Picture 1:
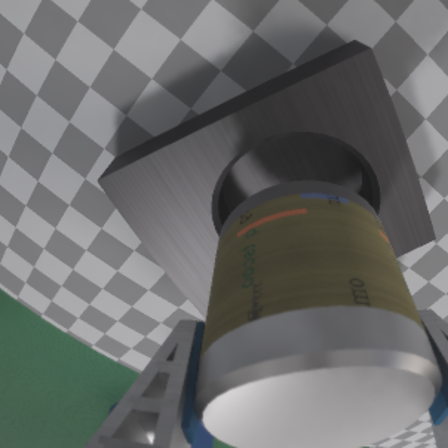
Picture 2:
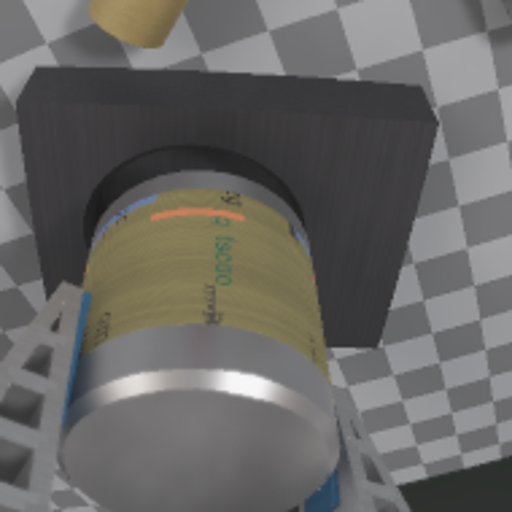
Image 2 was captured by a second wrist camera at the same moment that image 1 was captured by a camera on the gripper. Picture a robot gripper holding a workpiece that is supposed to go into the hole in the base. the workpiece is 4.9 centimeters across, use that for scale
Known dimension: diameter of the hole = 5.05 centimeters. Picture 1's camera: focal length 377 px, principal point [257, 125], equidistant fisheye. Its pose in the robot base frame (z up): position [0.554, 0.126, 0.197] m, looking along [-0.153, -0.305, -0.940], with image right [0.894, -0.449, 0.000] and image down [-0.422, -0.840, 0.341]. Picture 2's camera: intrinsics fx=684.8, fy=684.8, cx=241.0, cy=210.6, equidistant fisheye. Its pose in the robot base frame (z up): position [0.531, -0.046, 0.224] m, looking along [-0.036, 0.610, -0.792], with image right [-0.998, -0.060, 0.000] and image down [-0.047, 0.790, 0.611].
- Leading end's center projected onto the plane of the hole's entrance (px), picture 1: [297, 225]
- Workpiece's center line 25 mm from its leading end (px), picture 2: [198, 338]
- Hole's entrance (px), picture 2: [193, 239]
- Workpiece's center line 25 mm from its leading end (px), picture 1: [308, 310]
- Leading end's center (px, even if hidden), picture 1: [301, 247]
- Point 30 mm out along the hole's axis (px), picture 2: [186, 331]
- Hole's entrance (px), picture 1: [297, 211]
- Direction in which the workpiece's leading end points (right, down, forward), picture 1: [0.01, -0.37, 0.93]
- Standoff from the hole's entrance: 11.5 mm
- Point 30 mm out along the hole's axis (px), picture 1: [308, 276]
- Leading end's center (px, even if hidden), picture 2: [200, 256]
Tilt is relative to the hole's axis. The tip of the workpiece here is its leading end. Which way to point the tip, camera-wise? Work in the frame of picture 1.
Away from the camera.
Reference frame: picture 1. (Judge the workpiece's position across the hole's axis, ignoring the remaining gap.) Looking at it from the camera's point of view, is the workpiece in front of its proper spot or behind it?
behind
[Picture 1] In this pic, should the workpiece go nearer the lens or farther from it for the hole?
Nearer
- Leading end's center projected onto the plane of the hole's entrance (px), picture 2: [202, 224]
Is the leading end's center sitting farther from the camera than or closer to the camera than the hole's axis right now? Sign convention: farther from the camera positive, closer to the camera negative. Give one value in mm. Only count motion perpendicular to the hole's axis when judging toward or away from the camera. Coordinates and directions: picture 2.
-4.9
